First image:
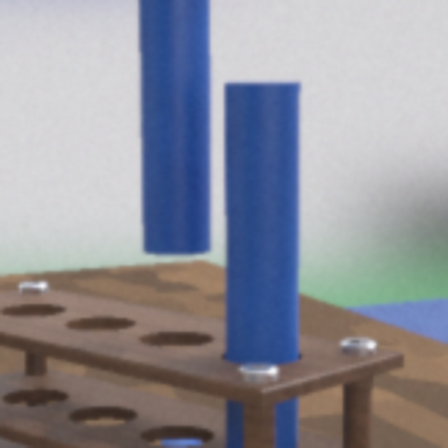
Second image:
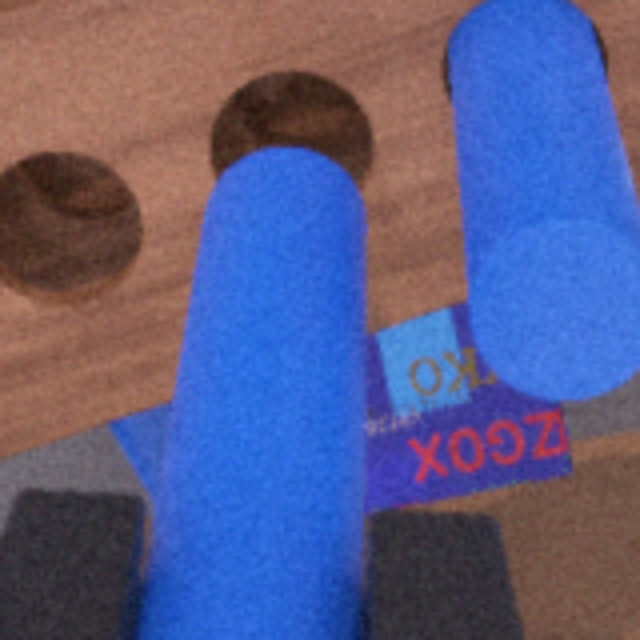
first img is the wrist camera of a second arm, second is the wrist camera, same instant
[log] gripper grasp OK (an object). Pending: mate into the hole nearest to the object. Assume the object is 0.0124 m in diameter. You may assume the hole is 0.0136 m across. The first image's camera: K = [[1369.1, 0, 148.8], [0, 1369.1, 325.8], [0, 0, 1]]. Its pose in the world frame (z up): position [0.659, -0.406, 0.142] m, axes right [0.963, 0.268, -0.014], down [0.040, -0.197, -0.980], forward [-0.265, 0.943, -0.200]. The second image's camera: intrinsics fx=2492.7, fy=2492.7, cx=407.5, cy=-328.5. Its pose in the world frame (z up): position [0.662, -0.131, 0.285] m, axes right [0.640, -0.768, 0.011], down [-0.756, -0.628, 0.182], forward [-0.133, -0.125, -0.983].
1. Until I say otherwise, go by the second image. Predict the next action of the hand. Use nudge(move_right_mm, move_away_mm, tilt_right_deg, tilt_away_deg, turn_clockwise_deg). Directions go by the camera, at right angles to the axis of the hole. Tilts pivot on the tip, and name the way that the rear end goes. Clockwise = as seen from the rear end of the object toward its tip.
nudge(0.0, 0.3, 0, 0, 0)
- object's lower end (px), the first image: (177, 250)
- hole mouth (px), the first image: (176, 339)
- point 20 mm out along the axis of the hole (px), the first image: (175, 228)
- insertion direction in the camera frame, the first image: [0.01, 0.98, 0.20]
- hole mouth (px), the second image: (291, 149)
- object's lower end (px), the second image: (285, 224)
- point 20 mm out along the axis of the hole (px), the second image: (282, 249)
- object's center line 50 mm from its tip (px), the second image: (254, 581)
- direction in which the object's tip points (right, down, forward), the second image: [-0.01, -0.18, 0.98]
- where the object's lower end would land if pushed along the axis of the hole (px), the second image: (292, 146)
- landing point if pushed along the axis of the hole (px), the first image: (177, 338)

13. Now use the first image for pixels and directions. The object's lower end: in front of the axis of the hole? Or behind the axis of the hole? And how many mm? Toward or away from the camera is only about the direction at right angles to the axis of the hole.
0 mm
